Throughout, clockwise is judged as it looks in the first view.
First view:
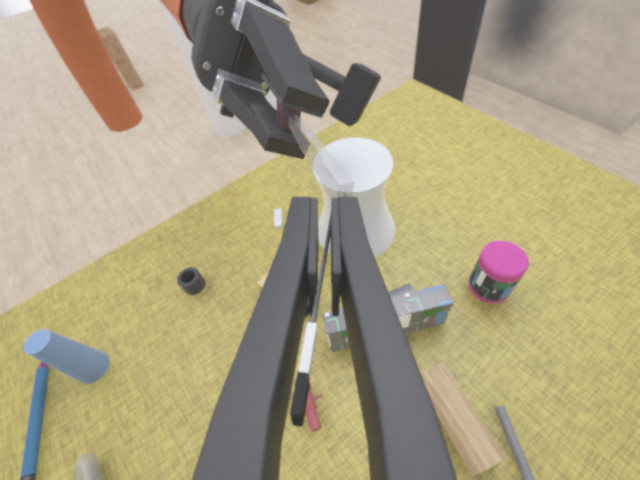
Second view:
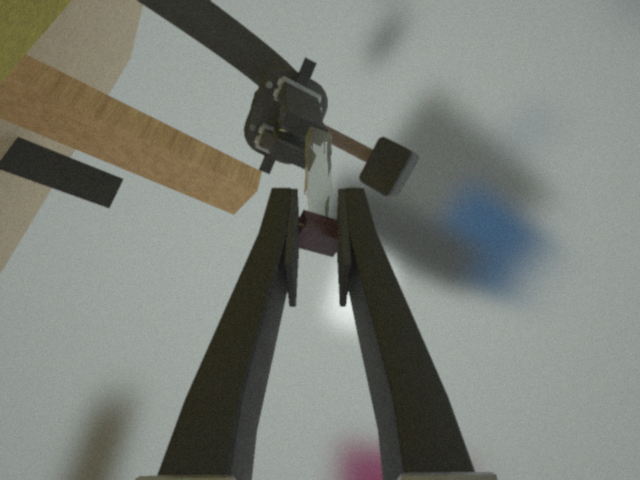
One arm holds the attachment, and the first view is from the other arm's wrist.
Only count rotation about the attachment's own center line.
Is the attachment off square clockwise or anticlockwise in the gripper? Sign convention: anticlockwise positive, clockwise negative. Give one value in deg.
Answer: 22.0
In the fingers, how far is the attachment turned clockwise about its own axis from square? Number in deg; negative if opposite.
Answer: -22.0
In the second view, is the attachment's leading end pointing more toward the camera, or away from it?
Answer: Away
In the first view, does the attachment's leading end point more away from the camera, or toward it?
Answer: Toward
